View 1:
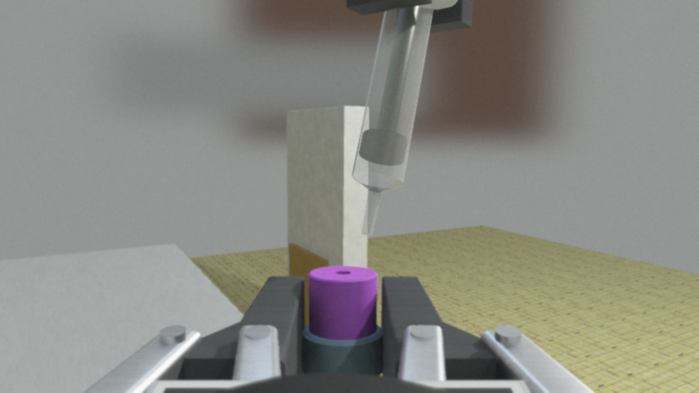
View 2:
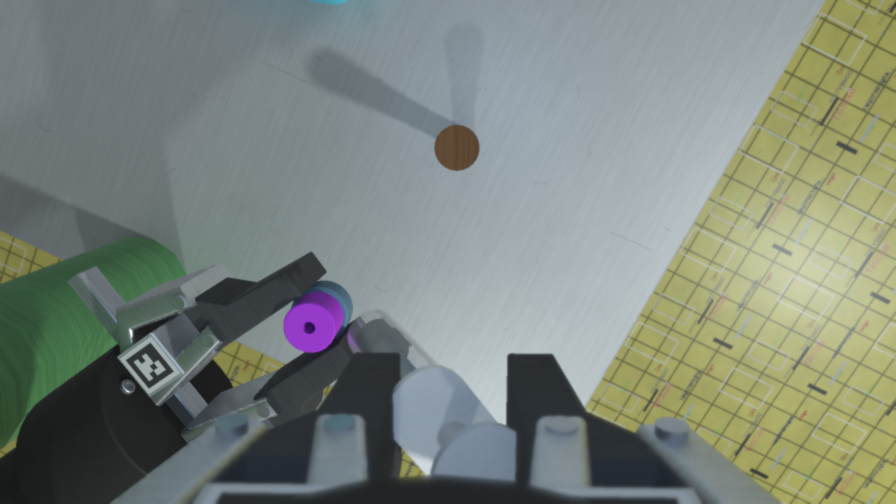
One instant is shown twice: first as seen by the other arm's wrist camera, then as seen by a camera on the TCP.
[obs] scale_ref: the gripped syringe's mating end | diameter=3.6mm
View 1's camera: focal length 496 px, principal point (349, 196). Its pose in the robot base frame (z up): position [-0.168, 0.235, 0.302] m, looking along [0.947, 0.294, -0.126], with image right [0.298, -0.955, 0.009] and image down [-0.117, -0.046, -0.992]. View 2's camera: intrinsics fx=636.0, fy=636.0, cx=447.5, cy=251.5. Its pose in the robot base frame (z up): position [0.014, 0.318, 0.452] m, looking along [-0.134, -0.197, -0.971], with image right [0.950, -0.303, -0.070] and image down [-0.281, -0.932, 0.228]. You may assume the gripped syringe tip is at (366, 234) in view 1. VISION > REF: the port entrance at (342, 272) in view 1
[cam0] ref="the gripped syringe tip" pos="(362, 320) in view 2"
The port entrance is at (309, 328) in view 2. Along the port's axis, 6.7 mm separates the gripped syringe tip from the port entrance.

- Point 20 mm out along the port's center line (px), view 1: (342, 188)
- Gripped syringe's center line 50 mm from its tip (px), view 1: (397, 69)
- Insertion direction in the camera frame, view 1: [0.00, 1.00, 0.07]
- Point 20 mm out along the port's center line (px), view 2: (291, 349)
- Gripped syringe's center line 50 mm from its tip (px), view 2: (407, 379)
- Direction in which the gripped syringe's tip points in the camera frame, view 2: [-0.33, -0.16, 0.93]
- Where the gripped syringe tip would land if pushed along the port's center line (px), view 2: (365, 313)
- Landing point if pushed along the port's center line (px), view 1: (366, 258)
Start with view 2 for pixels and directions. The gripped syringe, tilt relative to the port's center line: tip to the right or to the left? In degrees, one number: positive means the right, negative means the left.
-21
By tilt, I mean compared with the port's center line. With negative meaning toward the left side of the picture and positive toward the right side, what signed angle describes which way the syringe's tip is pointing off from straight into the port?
-21°
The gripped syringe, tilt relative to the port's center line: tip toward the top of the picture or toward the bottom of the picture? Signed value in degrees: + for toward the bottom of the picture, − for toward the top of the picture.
1
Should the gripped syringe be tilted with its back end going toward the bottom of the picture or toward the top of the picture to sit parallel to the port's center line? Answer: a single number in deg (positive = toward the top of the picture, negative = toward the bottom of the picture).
-1
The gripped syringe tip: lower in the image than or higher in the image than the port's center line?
Higher
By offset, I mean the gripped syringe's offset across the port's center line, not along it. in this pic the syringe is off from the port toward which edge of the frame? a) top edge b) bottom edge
a
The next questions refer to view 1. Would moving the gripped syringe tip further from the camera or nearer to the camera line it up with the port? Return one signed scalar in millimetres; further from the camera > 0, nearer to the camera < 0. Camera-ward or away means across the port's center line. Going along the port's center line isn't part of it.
-17.3
